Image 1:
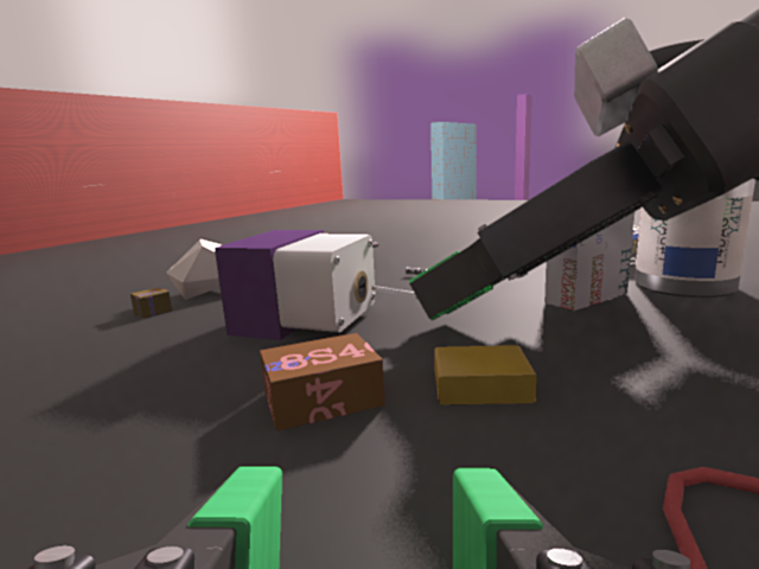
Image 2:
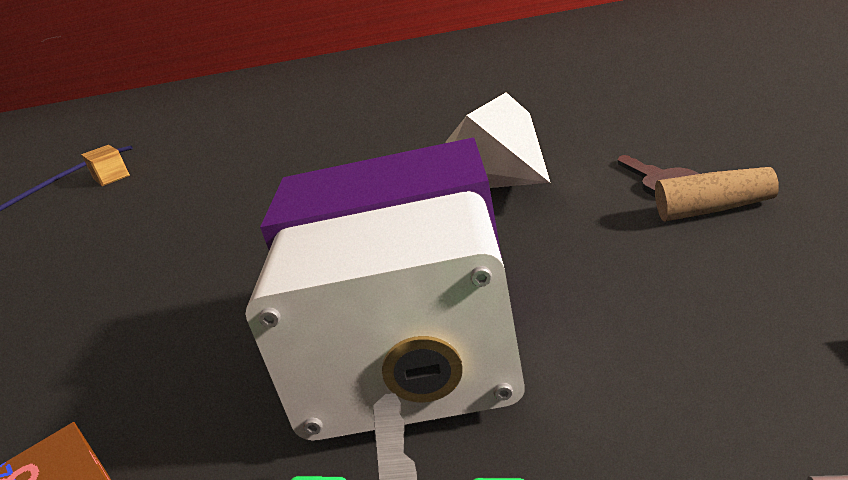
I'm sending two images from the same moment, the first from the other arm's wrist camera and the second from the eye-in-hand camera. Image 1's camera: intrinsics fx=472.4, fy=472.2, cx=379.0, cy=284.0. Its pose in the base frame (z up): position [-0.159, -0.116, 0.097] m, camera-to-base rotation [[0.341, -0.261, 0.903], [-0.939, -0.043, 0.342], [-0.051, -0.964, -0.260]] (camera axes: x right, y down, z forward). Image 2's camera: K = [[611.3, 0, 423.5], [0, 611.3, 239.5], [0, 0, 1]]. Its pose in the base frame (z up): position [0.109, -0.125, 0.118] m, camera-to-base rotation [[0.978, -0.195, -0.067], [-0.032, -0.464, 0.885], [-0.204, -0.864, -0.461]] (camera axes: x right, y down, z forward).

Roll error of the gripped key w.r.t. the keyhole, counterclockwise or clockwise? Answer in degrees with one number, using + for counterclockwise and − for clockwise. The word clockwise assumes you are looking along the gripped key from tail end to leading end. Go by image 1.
-13
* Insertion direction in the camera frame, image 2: [-0.03, -0.46, 0.89]
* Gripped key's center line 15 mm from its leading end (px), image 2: [396, 452]
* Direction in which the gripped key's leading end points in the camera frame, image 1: [-0.96, -0.15, 0.24]
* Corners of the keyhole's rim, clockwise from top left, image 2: [403, 370], [438, 363], [441, 373], [406, 379]
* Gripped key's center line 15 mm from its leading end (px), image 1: [397, 291]
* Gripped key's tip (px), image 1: [372, 287]
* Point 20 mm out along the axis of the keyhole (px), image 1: [393, 288]
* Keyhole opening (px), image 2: [422, 371]
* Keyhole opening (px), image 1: [362, 286]
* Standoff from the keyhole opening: 9 mm

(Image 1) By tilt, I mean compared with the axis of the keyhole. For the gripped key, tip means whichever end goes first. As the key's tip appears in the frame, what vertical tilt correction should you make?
Tip tilted down
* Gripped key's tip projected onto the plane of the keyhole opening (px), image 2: [390, 370]

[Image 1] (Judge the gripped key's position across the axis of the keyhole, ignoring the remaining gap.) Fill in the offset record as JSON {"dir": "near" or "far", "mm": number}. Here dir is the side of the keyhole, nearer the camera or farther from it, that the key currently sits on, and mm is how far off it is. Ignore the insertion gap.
{"dir": "near", "mm": 8}
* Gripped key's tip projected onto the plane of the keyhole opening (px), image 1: [357, 286]
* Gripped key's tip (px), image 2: [390, 397]

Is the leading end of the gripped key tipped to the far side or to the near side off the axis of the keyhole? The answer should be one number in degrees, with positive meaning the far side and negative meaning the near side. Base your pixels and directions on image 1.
-6

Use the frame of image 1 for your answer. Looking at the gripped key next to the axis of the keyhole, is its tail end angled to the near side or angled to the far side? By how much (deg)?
6° to the far side

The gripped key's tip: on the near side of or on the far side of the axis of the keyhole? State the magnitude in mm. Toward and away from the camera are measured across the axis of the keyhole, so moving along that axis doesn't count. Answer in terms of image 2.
0 mm
